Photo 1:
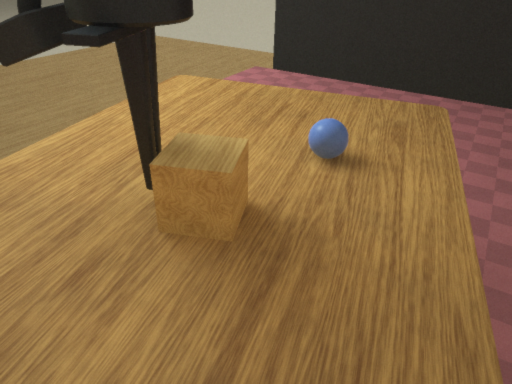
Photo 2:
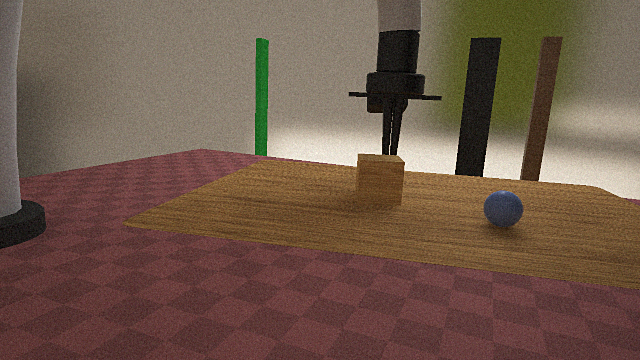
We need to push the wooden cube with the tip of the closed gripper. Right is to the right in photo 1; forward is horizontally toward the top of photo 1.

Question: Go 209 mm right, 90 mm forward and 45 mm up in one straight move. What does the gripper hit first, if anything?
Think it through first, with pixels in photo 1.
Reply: Path of the gripper's tip: (155, 186) to (391, 101)
Height above the table: 9 mm to 54 mm
After 18 mm, a finger hits the wooden cube at (177, 133).
Answer: The wooden cube
